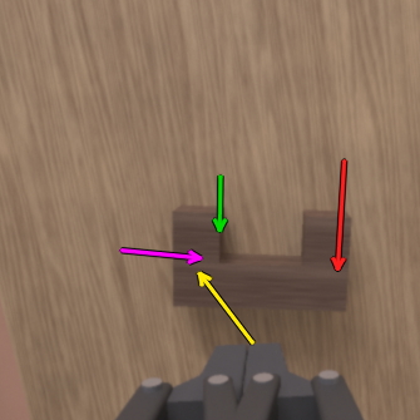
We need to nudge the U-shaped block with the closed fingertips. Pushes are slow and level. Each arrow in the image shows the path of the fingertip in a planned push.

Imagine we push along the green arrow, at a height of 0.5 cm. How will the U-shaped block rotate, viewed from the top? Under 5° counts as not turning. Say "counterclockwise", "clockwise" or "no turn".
counterclockwise
